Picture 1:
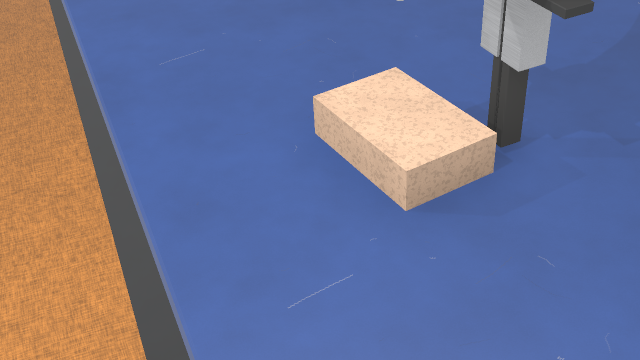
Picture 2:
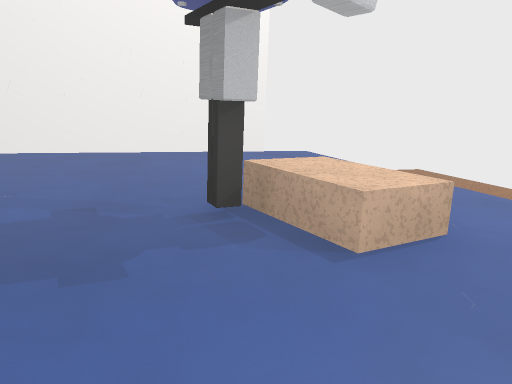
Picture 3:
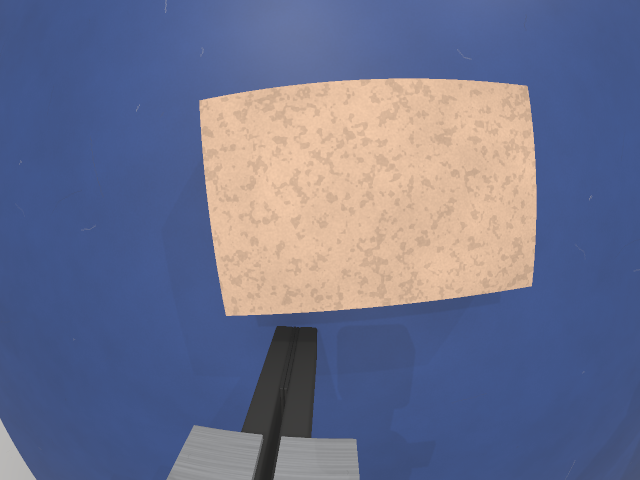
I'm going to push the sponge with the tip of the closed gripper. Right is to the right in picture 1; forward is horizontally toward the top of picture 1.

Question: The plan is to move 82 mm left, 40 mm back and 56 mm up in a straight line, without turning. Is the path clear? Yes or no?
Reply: No
